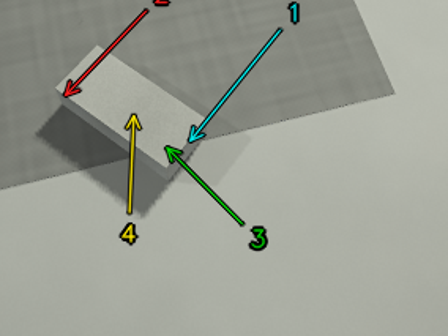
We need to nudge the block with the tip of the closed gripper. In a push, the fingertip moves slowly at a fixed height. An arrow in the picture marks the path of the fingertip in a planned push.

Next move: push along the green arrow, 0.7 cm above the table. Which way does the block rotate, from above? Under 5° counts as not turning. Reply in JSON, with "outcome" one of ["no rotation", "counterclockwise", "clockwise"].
{"outcome": "no rotation"}
